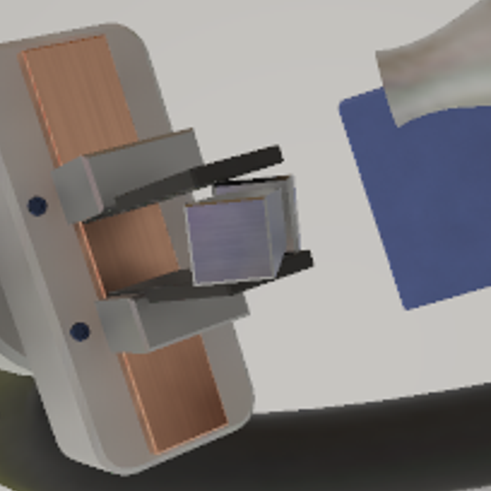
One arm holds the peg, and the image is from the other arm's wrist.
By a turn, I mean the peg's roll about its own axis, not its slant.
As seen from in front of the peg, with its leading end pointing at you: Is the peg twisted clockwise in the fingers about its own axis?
Yes

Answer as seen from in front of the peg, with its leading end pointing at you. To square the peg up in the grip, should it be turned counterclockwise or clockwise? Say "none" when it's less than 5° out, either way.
Counterclockwise

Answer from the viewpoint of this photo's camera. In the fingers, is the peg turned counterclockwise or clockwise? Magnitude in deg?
Clockwise, 11°

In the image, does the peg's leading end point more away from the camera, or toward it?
Toward

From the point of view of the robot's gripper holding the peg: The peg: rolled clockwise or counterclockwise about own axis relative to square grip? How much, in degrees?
Counterclockwise, 11°
